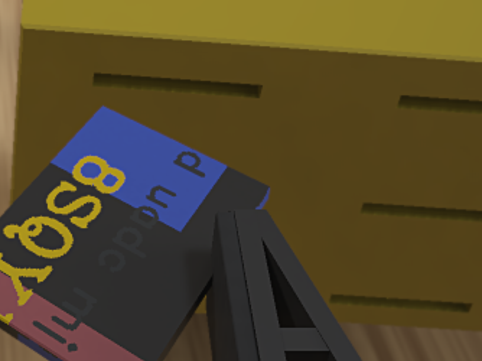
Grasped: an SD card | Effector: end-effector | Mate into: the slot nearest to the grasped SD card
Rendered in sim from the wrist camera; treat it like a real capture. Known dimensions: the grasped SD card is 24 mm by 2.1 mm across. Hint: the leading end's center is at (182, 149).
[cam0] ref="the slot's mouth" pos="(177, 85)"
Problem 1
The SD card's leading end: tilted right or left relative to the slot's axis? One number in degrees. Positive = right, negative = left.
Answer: +33
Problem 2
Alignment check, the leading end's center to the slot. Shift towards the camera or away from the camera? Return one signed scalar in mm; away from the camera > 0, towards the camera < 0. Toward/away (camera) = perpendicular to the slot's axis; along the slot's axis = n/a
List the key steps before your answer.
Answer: Leading end at (182, 149), slot at (177, 85)
Gap along the axis ≈ 16.9 mm
Pushed straight in, it lands at (173, 60)
Its miss has a component of 25.4 px towards the camera
Scale that way ≈ 5.29 px/mm
Offset = 25.4 / 5.29 = 4.8 mm
=> +4.8
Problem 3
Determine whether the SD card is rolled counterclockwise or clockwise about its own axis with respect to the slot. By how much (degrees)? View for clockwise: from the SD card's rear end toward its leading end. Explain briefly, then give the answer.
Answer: Across its leading end, its midline runs from (103, 110) to (269, 191)
Matched to the slot, that would run from (103, 105) to (268, 196)
So it's rolled about 5° counterclockwise
=> 5 degrees counterclockwise
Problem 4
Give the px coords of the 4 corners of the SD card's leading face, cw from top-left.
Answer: (103, 105), (270, 185), (268, 197), (103, 116)
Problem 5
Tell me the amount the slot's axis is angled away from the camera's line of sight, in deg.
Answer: 43
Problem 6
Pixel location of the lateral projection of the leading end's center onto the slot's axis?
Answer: (186, 175)
